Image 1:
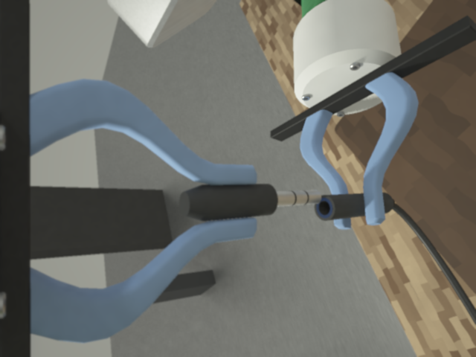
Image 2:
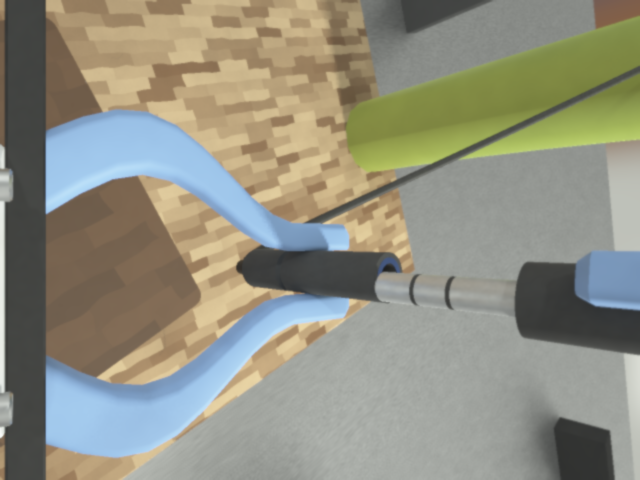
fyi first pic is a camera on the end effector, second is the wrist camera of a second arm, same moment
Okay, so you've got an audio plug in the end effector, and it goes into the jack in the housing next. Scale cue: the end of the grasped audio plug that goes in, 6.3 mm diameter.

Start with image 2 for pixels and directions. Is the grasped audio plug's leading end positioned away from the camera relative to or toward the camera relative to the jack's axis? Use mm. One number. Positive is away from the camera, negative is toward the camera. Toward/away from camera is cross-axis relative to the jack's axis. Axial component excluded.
-5.3
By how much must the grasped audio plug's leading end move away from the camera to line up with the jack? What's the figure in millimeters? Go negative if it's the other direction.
5.3
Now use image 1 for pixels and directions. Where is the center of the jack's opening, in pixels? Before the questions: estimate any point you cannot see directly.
(324,207)
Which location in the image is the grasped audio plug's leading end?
(317,196)
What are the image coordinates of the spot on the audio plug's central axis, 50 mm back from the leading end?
(225,201)
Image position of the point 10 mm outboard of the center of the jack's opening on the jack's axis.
(309,209)
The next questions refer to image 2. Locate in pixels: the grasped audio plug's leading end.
(380,286)
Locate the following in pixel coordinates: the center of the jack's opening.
(389,277)
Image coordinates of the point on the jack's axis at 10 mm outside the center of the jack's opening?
(428,280)
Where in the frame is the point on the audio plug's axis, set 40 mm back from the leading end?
(597,306)
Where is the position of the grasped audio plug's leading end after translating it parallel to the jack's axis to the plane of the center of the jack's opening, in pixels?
(375,285)
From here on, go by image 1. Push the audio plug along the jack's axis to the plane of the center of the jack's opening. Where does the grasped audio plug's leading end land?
(319,196)
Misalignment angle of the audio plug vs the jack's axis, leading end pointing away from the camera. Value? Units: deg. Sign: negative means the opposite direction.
0.0
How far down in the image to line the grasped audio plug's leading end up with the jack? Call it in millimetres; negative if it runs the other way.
5.2
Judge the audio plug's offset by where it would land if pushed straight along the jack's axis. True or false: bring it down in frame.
True
